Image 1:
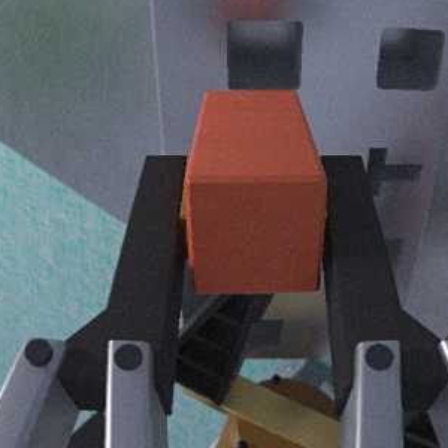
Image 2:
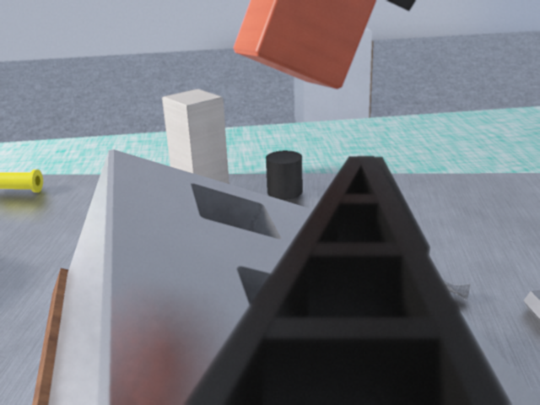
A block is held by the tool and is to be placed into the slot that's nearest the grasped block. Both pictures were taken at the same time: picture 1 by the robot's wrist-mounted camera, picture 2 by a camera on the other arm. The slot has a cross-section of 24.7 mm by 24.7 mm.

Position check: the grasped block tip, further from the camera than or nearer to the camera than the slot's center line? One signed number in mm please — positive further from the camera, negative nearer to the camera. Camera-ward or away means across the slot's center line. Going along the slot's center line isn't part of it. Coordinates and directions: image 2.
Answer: -7

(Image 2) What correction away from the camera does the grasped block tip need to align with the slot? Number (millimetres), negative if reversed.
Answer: 7

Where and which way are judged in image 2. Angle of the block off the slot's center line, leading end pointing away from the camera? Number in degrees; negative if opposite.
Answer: -9

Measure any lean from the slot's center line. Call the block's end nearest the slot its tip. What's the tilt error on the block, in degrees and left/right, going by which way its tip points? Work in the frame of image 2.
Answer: 2° right

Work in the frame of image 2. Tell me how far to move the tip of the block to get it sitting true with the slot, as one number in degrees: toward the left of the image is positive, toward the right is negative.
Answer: 2°
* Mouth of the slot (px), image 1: [264, 56]
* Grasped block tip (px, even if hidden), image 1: [251, 133]
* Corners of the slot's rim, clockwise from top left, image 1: [226, 20], [303, 21], [300, 90], [227, 90]
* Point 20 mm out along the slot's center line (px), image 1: [265, 79]
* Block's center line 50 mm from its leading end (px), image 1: [255, 225]
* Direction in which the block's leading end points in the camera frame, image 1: [-0.02, -0.41, 0.91]
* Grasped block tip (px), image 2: [284, 70]
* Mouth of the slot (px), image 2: [234, 210]
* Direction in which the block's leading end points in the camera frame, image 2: [-0.36, 0.92, 0.16]
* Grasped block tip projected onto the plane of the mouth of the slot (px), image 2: [224, 214]
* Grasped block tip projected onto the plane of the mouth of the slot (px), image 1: [251, 72]

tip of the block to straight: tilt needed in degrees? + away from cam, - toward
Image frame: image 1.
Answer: -9°

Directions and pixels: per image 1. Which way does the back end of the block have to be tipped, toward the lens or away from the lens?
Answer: Away from the lens
